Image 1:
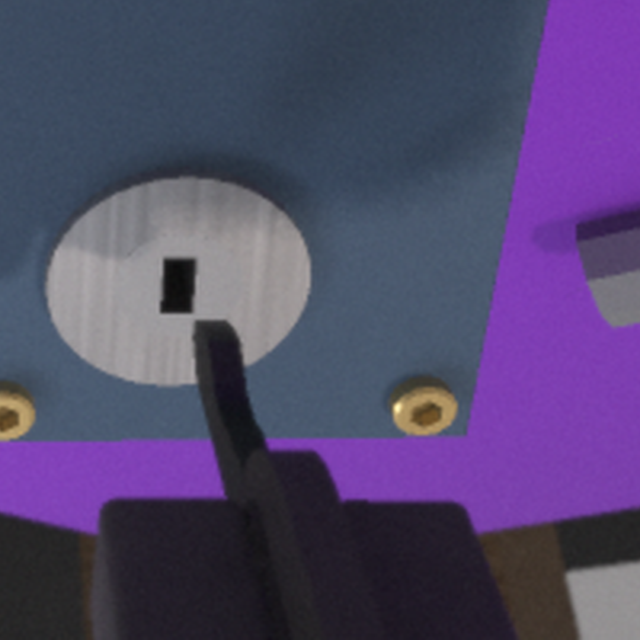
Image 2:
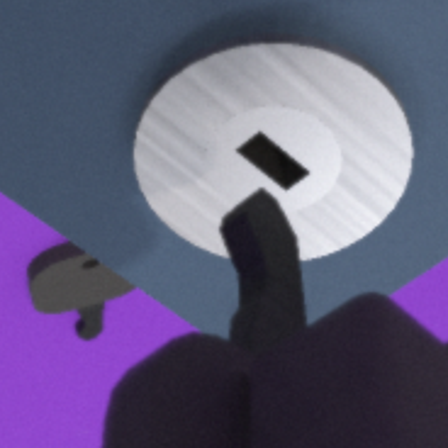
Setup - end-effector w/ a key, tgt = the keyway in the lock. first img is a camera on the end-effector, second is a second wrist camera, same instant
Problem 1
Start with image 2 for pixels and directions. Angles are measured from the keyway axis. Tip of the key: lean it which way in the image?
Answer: Right
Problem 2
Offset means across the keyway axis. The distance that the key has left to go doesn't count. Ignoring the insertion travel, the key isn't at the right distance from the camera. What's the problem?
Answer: It's too close to the camera.
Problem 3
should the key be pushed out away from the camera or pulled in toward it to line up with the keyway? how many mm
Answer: pushed out away from the camera, 3.1 mm
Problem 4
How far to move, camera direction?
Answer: 3.1 mm away from the camera.
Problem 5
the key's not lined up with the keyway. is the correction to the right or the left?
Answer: to the right
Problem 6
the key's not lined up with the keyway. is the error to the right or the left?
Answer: to the left
